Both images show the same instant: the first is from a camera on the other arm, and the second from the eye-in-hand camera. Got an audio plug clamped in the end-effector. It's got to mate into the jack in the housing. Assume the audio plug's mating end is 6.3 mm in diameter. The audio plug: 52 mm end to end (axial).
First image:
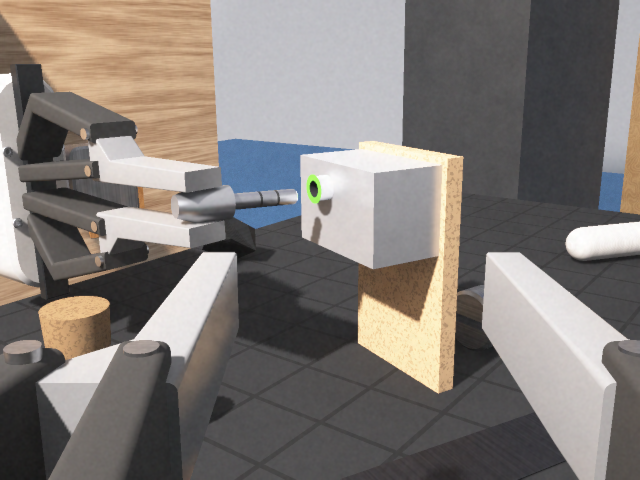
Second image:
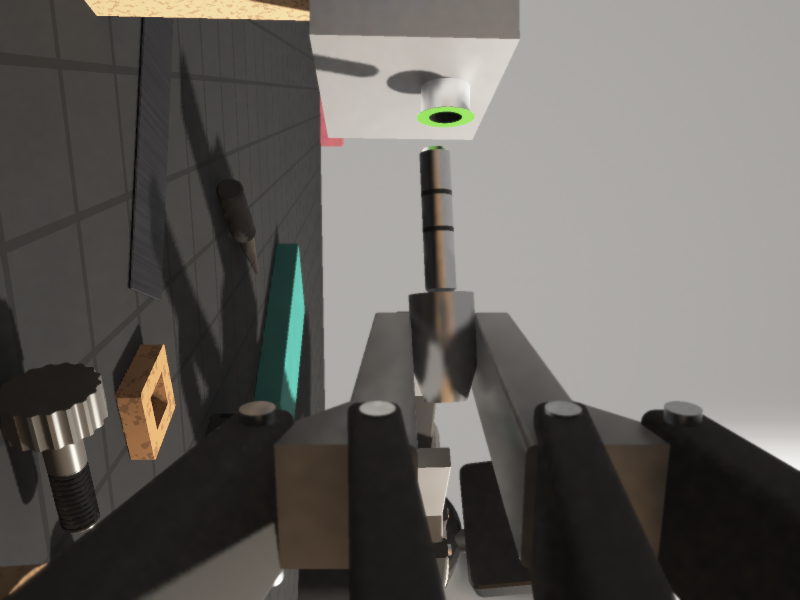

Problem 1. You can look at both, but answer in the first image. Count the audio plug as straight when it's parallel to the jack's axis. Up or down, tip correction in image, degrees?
Up 2°

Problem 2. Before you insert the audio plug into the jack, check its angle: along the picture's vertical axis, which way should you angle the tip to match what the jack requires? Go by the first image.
Up

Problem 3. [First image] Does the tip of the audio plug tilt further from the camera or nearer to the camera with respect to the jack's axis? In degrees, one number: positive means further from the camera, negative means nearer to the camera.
2

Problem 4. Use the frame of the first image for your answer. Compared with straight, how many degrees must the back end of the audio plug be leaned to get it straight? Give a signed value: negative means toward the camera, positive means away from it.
+2°

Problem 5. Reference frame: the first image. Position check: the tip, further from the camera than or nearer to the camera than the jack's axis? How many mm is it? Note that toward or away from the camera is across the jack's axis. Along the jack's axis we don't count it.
2.7 mm further

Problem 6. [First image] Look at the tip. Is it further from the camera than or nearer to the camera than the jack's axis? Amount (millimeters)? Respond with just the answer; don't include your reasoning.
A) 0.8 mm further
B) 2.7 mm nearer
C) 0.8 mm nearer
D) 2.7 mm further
D
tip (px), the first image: [295, 196]
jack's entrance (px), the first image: [313, 189]
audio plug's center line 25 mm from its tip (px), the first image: [240, 201]
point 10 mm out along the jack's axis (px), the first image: [292, 191]
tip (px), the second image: [434, 148]
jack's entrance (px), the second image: [445, 117]
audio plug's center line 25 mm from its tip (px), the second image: [440, 269]
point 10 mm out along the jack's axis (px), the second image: [445, 163]
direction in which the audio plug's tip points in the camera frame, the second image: [-0.04, -1.00, 0.06]
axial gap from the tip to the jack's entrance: 7.5 mm
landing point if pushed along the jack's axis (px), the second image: [434, 113]
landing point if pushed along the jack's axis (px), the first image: [311, 194]
